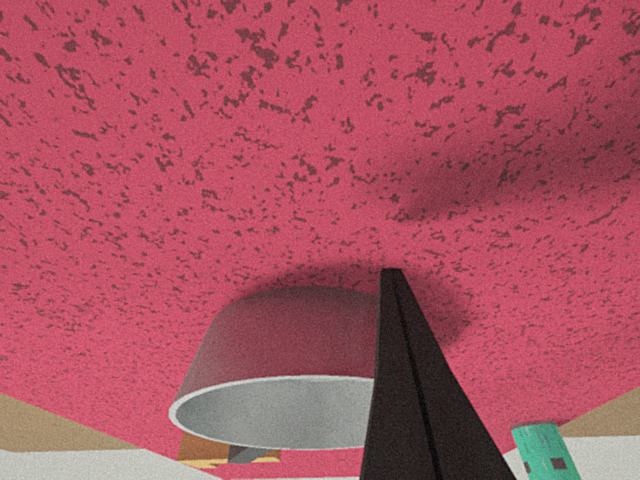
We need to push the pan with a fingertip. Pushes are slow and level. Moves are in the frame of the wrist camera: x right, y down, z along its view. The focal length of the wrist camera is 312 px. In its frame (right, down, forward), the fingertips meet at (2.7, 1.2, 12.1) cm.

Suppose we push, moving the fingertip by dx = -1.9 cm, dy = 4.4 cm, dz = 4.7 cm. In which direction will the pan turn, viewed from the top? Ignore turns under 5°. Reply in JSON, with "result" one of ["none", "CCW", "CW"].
{"result": "none"}

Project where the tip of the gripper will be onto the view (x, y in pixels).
(335, 344)

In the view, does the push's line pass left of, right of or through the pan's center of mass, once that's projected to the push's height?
Through it
